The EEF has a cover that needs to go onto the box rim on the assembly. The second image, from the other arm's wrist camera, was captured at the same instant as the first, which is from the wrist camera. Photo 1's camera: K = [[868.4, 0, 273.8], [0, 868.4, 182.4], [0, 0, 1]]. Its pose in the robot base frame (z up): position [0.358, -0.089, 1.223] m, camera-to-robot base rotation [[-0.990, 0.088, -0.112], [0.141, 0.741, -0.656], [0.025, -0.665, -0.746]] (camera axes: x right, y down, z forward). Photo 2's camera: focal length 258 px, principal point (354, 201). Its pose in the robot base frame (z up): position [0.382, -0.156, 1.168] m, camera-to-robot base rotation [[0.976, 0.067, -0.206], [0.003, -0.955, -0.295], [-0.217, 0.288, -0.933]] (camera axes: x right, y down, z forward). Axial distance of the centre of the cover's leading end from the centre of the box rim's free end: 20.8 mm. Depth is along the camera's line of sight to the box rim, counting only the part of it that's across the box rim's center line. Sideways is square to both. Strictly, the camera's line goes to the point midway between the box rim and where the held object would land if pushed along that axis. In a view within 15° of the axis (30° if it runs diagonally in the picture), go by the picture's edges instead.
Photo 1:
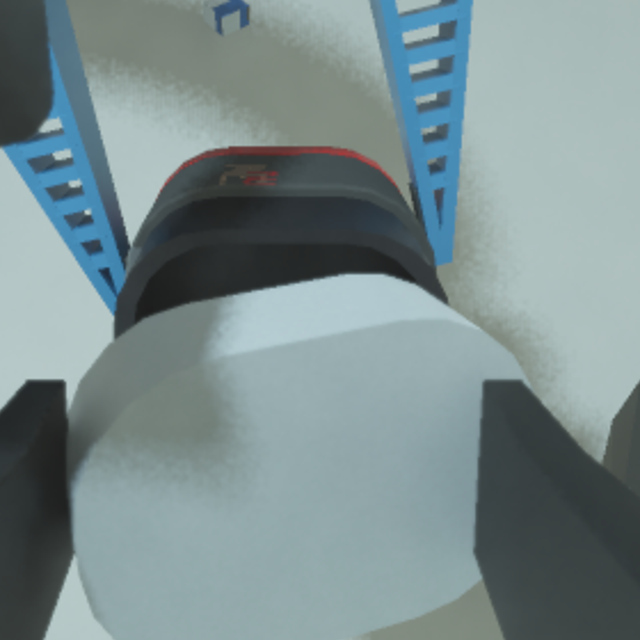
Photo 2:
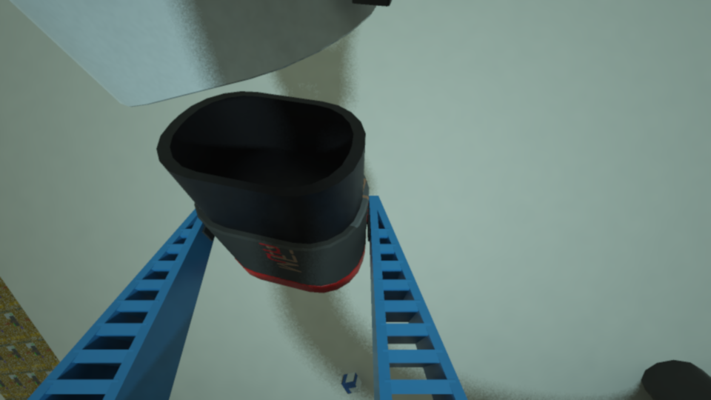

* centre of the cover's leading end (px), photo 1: (279, 425)
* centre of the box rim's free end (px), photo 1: (282, 339)
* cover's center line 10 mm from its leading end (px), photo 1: (303, 462)
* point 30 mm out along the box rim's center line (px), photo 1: (284, 434)
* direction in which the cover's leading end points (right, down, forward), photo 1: [-0.29, -0.19, 0.94]
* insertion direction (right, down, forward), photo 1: [0.00, -0.21, 0.98]
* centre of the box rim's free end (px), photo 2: (263, 134)
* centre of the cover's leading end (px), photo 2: (244, 40)
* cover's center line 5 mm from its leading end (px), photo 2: (228, 12)
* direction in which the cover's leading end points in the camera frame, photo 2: [0.28, 0.61, 0.74]
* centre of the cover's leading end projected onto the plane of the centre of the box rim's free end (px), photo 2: (271, 126)
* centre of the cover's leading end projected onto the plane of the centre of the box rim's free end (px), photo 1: (278, 361)

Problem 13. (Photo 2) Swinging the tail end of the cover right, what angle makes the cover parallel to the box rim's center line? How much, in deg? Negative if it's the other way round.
14

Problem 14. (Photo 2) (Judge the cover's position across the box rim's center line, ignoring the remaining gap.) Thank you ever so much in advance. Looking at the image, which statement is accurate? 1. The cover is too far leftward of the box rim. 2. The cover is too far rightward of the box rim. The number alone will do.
2

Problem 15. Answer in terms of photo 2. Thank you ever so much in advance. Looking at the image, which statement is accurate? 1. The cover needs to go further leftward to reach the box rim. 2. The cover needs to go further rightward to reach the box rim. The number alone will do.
1

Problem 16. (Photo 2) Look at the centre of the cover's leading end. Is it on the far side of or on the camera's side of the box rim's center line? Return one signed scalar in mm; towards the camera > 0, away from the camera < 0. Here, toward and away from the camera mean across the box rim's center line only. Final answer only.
-2.7

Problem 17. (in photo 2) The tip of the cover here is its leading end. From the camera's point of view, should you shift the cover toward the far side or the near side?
The near side

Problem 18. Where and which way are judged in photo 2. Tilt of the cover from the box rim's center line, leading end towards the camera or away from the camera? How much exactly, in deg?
towards, 10°

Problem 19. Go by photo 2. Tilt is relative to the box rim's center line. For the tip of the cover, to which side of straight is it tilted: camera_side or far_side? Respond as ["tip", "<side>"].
["tip", "camera_side"]

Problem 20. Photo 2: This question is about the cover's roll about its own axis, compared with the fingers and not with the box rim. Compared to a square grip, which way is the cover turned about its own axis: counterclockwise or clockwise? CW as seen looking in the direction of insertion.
counterclockwise

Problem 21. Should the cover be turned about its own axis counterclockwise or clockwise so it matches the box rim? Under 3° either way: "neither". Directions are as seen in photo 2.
clockwise

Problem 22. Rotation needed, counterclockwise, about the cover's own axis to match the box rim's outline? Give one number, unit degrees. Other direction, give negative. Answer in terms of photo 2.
-5

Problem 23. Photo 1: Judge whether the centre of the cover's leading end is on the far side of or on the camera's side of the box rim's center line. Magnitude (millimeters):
far side, 3.7 mm

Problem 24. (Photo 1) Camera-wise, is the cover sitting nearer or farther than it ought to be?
farther
